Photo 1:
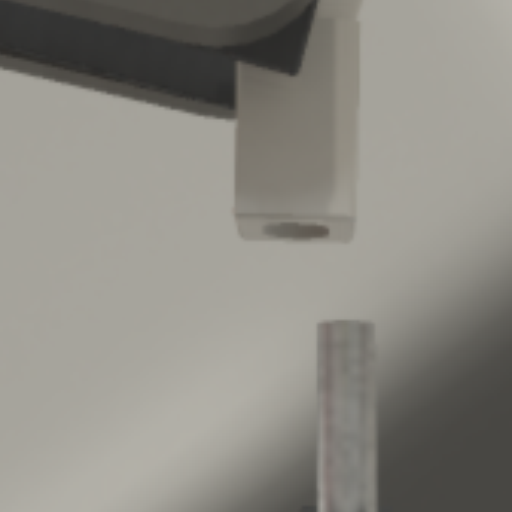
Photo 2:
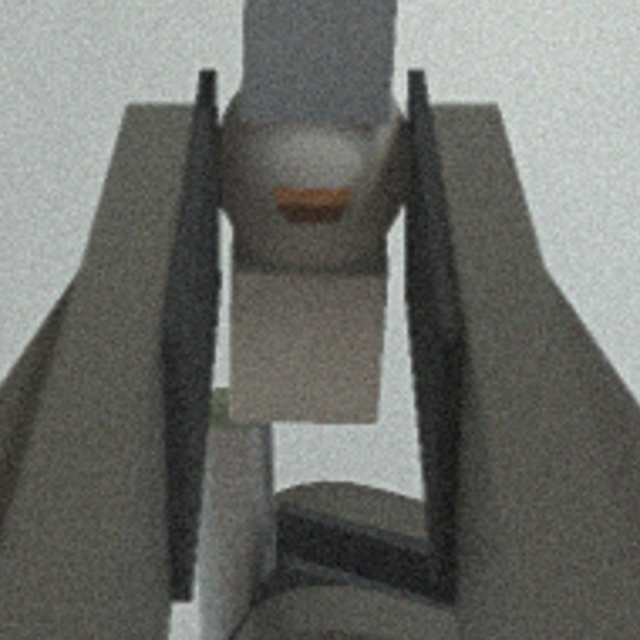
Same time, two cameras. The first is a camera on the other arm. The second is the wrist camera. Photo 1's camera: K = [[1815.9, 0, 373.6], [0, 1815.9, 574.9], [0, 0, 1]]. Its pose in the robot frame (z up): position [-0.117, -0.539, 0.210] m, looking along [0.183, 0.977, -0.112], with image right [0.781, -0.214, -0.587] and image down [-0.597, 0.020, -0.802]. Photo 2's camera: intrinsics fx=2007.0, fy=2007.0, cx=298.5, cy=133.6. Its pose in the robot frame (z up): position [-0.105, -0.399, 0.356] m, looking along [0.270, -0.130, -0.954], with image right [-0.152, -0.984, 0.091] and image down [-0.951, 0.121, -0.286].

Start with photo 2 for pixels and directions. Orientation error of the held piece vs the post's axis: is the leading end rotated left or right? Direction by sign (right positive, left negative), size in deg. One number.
-2

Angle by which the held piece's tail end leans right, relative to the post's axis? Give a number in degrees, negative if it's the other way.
2

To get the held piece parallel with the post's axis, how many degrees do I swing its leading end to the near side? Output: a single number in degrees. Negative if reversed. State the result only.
-1

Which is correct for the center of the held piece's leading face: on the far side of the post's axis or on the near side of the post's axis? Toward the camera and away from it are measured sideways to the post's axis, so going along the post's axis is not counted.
Near side

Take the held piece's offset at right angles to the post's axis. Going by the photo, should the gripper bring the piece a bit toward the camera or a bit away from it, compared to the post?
A bit away from the camera, 3.7 mm.
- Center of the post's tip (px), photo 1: [346, 326]
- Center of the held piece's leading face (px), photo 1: [295, 231]
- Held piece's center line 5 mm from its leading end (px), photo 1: [297, 158]
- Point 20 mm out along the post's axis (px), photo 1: [344, 51]
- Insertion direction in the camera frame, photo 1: [0.01, 1.00, -0.01]
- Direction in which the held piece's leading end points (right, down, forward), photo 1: [-0.02, 1.00, 0.03]
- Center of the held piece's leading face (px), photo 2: [303, 384]
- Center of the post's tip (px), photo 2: [230, 408]
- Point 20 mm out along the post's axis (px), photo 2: [223, 194]
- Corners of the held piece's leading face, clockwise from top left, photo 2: [232, 343], [375, 346], [378, 428], [228, 424]
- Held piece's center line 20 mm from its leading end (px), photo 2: [312, 152]
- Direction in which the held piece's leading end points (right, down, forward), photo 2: [-0.03, 0.81, 0.58]
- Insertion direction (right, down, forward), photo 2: [0.01, 0.80, 0.61]
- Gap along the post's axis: 5.9 mm
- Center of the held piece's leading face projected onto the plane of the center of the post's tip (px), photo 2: [303, 444]
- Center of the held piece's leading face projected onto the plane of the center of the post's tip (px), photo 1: [296, 315]

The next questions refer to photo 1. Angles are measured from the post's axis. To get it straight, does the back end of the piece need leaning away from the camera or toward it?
Away from the camera

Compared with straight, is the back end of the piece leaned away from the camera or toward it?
Toward the camera
